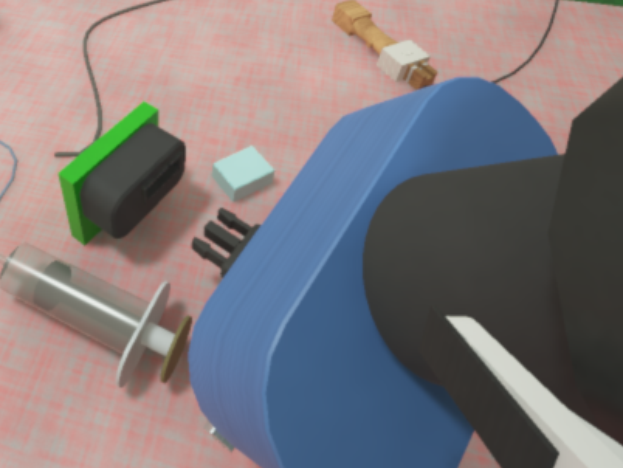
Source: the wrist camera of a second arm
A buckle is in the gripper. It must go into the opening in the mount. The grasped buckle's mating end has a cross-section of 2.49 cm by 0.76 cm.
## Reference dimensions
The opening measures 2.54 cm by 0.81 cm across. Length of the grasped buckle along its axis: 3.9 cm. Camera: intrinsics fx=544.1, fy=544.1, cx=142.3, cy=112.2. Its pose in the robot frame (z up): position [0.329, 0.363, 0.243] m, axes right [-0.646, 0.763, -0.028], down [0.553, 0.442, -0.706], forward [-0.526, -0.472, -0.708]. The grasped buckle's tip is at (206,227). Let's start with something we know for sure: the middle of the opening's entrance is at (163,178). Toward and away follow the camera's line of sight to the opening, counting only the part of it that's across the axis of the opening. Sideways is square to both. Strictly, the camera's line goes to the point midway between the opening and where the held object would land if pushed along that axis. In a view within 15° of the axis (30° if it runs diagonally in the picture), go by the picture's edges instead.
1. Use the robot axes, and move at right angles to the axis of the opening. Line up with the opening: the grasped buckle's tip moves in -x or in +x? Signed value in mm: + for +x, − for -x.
-5.3

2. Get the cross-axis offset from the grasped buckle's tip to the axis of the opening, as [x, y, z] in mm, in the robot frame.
[-5.3, 0.0, 7.5]

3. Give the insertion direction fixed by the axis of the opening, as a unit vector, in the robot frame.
[0.00, -1.00, 0.00]

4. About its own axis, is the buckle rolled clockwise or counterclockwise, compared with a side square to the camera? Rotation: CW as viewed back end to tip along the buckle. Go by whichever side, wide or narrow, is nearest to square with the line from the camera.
clockwise

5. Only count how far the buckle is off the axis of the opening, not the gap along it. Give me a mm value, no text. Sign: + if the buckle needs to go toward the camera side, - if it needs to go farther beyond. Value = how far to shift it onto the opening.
3.8

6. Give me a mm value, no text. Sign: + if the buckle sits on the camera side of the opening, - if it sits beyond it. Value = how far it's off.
-3.8

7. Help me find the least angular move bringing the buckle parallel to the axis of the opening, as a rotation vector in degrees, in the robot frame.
[0, 0, 0]

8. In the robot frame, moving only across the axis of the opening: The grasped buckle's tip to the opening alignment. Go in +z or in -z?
+z

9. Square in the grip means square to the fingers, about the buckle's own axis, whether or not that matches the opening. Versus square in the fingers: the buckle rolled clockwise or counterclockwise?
clockwise
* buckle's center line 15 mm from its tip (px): (234,245)
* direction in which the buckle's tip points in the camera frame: [-0.76, -0.44, 0.47]
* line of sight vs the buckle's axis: 74°
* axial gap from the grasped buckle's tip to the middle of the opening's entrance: 29.0 mm
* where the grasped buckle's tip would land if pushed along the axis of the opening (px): (157,194)
